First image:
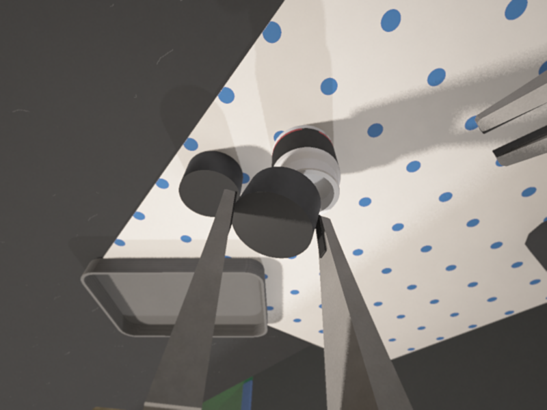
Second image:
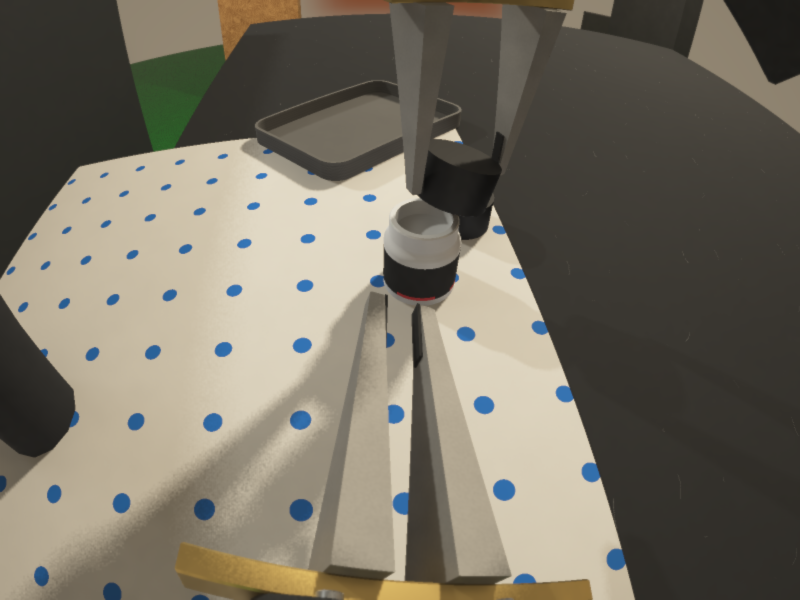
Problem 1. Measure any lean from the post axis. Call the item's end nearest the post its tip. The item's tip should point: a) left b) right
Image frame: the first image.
a
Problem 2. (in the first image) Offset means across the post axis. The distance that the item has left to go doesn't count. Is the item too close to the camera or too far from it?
Too close
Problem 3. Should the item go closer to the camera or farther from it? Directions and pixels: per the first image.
Farther
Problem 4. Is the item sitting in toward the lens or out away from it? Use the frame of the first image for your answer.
in
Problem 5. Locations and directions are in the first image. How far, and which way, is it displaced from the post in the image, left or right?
13.1 mm left
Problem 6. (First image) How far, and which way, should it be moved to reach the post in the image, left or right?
13.1 mm right
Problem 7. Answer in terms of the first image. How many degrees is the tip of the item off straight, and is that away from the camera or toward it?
6°, away from the camera
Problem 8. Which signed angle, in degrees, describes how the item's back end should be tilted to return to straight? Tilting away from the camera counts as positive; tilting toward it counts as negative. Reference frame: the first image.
+6°
